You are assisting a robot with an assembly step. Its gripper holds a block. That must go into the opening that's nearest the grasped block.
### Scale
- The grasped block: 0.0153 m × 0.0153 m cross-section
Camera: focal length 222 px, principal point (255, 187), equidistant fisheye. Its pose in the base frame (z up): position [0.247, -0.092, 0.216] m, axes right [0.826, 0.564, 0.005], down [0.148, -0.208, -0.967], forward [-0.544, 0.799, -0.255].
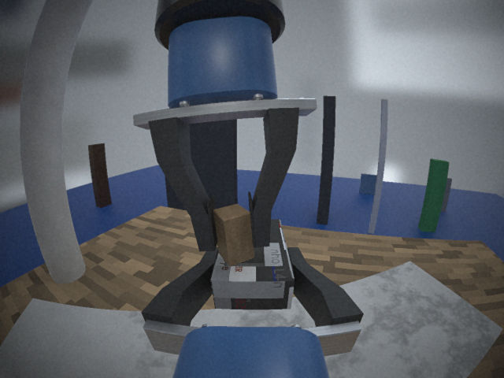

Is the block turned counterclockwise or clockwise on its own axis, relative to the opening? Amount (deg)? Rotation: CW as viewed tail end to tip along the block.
31° counterclockwise
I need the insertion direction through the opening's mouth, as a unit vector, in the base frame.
[-0.01, 0.03, -1.00]
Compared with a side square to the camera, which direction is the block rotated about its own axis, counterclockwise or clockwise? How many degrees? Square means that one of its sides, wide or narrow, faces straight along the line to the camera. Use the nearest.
23° counterclockwise
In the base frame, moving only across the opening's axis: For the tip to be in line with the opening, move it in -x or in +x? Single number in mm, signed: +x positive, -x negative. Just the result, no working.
0.7
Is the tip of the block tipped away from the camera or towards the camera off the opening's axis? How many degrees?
1° away
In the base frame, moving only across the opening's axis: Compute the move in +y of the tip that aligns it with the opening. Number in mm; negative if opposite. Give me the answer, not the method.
7.8
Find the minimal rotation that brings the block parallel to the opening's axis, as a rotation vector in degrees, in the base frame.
[-2, 2, 0]
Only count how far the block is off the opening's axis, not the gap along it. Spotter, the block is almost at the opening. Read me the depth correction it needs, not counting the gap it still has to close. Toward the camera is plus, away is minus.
-5.6 mm
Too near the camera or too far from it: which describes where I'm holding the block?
Too near the camera.
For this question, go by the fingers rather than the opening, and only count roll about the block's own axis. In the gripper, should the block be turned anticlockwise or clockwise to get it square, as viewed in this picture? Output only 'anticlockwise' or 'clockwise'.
clockwise
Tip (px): (236, 256)
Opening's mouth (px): (245, 255)
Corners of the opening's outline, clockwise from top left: (228, 245), (263, 245), (265, 266), (224, 266)
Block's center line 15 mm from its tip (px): (233, 233)
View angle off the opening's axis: 56°
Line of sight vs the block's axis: 55°
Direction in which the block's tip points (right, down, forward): [0.05, 0.95, 0.30]
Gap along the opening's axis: 3.1 mm
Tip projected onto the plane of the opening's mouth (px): (236, 260)
